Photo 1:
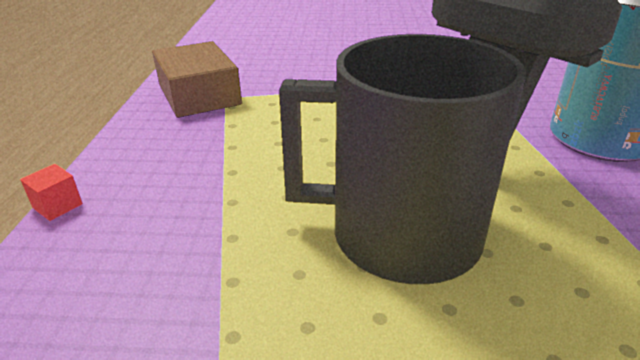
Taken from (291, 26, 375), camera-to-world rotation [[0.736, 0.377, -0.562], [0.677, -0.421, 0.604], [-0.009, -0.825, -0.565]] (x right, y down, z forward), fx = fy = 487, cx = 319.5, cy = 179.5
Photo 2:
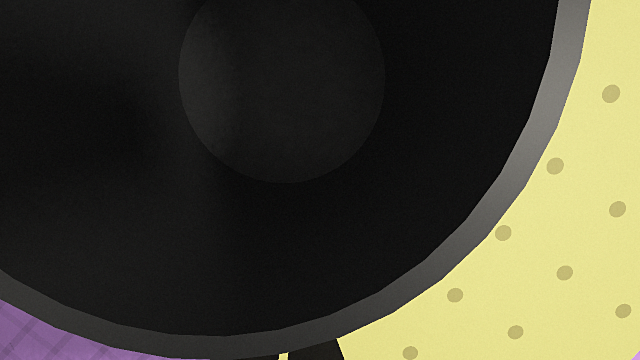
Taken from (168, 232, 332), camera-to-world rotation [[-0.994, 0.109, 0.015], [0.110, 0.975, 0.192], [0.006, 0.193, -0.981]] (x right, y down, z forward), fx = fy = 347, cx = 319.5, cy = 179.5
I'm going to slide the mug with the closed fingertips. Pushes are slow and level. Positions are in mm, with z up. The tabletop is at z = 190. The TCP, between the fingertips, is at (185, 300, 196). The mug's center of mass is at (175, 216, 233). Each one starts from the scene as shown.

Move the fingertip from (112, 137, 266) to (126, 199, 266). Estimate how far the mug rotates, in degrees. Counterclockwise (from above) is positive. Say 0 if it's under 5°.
-18

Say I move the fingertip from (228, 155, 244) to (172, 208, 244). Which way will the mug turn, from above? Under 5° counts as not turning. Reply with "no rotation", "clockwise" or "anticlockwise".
clockwise

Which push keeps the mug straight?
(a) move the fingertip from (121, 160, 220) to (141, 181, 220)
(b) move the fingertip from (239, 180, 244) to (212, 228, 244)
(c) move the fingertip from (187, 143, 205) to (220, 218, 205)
(a)
